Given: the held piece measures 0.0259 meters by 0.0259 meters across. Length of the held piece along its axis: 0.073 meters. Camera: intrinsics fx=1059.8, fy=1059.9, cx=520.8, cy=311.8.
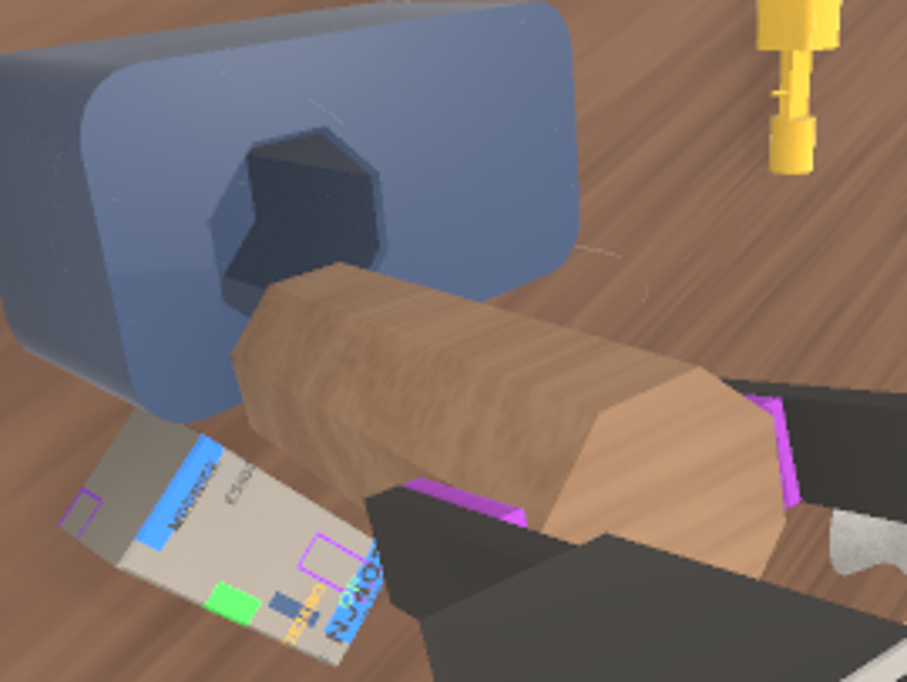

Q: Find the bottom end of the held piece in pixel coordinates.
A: (327, 360)
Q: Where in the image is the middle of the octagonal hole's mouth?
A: (304, 236)
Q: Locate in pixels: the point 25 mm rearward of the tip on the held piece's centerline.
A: (409, 400)
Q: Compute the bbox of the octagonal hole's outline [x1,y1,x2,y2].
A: [215, 135, 382, 335]
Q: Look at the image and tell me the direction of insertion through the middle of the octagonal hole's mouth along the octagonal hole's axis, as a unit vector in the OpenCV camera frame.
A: [-0.73, -0.19, 0.65]
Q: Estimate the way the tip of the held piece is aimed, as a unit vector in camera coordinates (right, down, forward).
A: [-0.55, -0.16, 0.82]
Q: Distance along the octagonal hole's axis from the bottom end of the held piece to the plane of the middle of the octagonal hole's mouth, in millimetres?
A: 3.6 mm
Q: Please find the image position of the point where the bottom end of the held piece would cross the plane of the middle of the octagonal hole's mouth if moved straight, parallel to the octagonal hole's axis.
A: (311, 354)
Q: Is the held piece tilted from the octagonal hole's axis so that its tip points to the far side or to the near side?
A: Far side
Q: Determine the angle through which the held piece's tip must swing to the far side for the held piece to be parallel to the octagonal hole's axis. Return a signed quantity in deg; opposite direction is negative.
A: -14
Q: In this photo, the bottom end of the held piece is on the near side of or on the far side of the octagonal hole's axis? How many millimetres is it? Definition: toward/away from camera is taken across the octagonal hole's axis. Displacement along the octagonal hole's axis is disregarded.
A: 7.4 mm to the far side
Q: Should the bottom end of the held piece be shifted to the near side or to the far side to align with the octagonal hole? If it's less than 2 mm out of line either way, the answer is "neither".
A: Near side
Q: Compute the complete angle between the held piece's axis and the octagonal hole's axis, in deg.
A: 14
